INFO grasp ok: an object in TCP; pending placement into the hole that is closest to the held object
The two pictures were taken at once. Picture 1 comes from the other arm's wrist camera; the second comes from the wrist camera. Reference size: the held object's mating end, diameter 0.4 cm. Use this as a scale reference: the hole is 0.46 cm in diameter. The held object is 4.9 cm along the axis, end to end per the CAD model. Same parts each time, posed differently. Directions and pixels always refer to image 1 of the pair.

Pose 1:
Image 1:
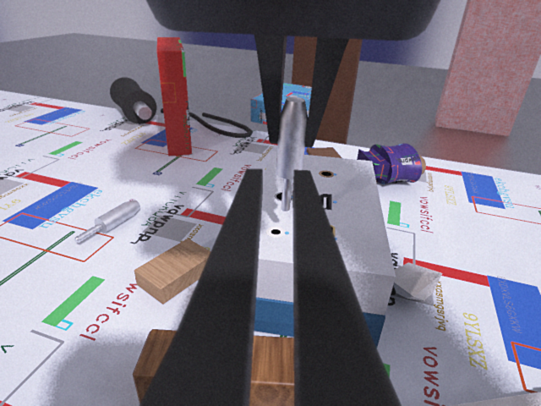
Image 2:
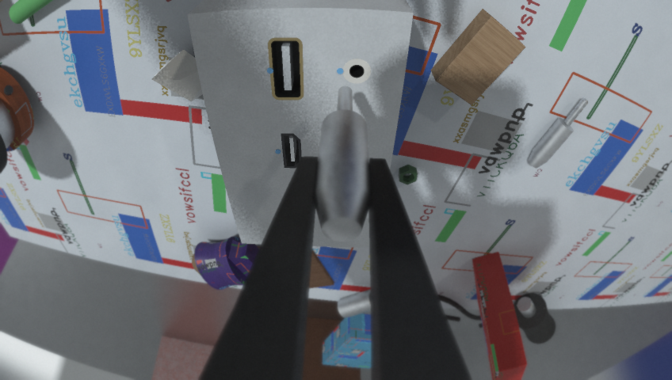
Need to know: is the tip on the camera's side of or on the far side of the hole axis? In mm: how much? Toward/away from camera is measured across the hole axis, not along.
camera's side, 0.2 mm
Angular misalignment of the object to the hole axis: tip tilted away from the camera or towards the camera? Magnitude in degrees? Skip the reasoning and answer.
0°
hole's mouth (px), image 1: x=275, y=231

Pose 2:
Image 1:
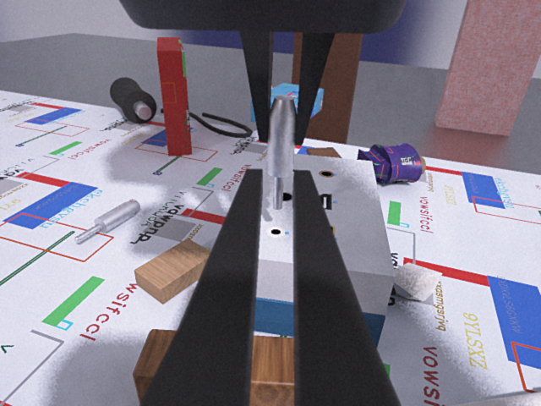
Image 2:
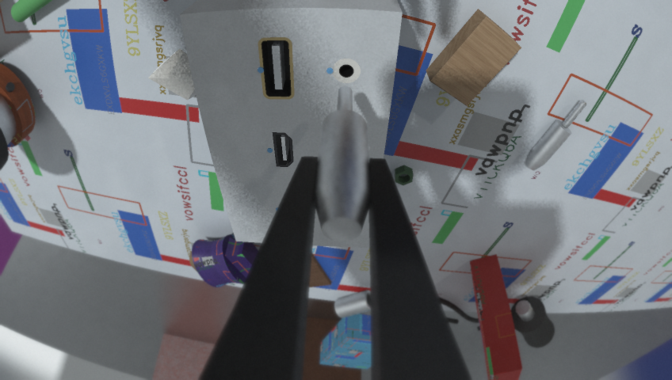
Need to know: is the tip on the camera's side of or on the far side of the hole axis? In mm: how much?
0.0 mm
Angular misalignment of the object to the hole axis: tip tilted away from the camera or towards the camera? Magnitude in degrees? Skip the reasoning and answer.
0°
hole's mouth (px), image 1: x=275, y=231

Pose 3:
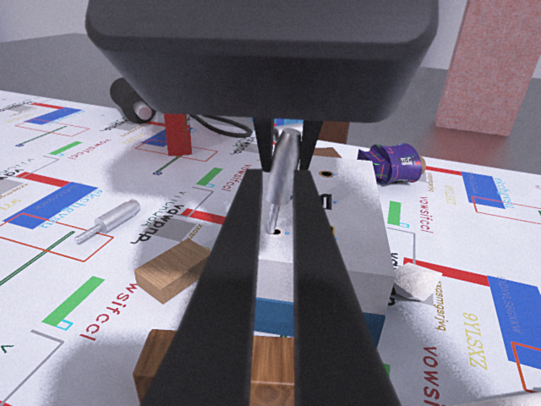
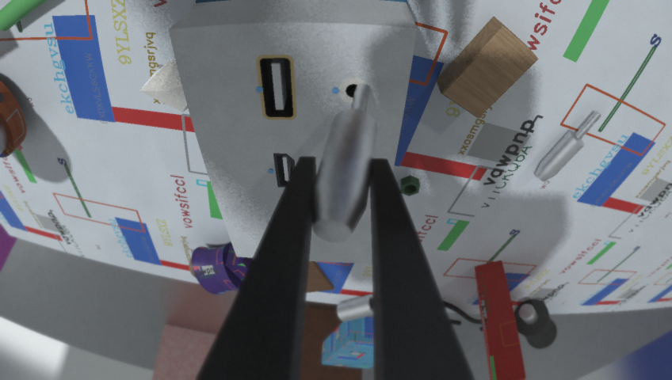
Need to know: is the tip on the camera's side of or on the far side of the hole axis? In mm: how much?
camera's side, 1.1 mm
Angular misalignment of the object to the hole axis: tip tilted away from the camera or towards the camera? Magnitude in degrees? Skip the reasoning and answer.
0°
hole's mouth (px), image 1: x=275, y=231

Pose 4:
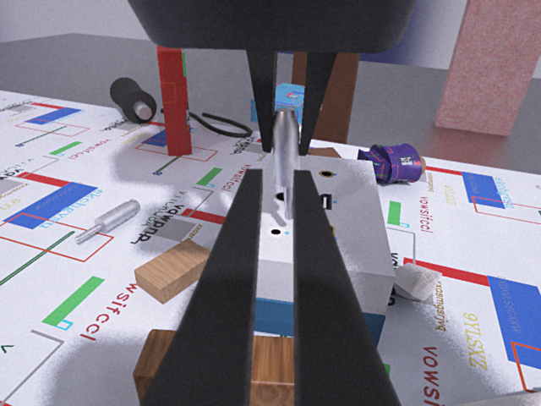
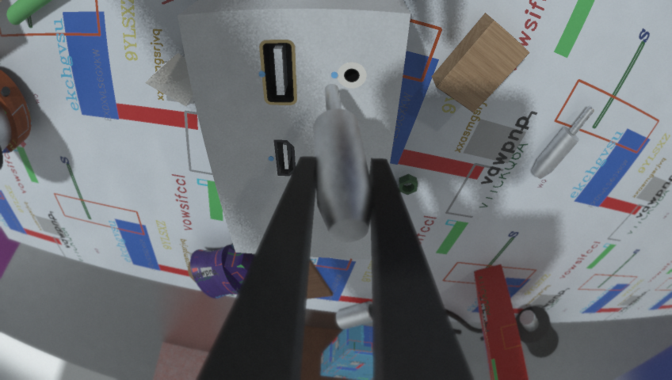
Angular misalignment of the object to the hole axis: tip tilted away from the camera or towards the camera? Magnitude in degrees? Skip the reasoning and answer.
towards, 3°
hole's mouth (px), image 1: x=275, y=231
